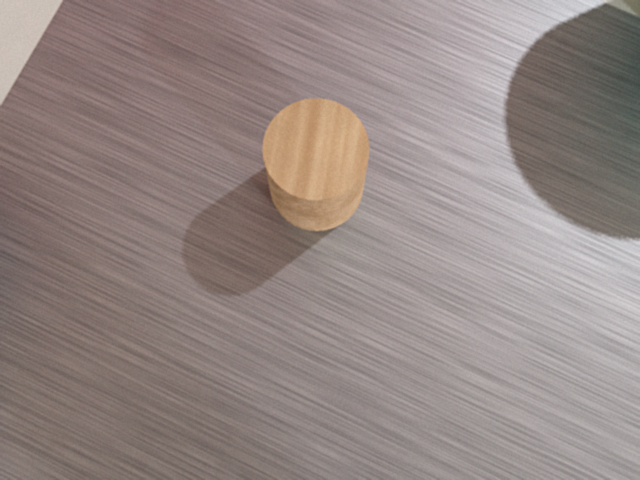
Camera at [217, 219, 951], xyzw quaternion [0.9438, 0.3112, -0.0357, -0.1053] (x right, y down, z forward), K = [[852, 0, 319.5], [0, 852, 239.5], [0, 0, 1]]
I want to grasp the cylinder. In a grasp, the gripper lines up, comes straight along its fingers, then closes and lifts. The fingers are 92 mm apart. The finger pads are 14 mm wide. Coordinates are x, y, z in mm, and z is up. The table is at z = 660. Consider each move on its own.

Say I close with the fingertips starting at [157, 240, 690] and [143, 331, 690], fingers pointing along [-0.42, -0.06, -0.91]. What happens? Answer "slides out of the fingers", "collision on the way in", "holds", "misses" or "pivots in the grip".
holds

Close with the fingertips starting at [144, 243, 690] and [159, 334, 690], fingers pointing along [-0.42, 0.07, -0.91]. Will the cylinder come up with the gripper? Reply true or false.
true

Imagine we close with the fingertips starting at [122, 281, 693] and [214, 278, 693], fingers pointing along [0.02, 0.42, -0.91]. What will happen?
It's held firmly, and lifts cleanly.

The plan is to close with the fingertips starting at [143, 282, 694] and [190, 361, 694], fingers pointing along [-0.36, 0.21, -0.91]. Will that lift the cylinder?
No

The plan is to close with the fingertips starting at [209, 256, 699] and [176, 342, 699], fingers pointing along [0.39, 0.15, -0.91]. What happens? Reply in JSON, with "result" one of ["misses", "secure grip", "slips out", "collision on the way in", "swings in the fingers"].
{"result": "misses"}

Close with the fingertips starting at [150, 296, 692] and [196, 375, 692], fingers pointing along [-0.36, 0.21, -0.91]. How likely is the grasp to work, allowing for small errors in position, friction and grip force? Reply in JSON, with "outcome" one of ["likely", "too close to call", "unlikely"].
{"outcome": "unlikely"}

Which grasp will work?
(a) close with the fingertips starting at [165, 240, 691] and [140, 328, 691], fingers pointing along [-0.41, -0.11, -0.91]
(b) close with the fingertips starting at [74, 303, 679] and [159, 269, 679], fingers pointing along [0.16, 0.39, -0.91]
(a)
